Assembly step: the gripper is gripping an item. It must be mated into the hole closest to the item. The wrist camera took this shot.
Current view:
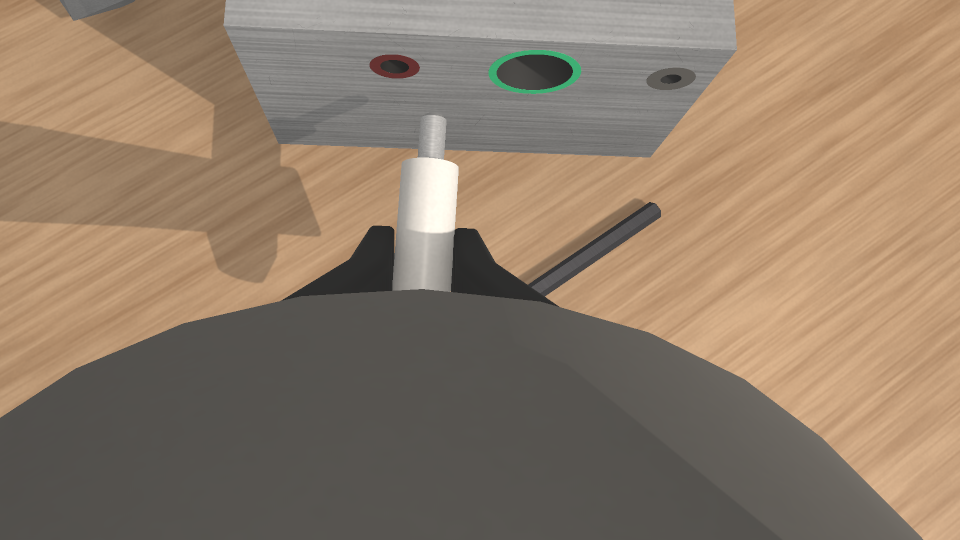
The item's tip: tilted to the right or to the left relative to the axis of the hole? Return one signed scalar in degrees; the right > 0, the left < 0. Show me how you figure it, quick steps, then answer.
Tip at (433, 115)
30 mm back along its center line: (423, 255)
If it were straight, that would be at (430, 253)
The difference has a component of 6.4 px to the left
At about 4.92 px/mm, that's 6.4 / 4.92 = 1.3 mm
Its tail end leans asin(1.3 / 30) = 2° that way, so its tip points to the right
Final answer: 2
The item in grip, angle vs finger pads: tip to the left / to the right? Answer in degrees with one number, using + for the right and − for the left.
3
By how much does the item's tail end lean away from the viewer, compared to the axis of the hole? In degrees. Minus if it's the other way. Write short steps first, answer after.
If it were straight, the item would be seen about 66° from end-on
It's seen about 70° from end-on
Its tail end leans 70 - 66 = 4° away from the viewer, so its tip points toward the viewer
Final answer: 4
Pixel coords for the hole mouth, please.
(394, 66)
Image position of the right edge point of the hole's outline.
(409, 67)
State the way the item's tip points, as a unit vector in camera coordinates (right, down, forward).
[0.06, -0.99, 0.15]
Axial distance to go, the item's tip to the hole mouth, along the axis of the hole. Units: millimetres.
10.7 mm
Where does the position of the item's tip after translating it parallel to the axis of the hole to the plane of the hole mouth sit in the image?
(434, 69)
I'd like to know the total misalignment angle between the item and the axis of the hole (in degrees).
5°
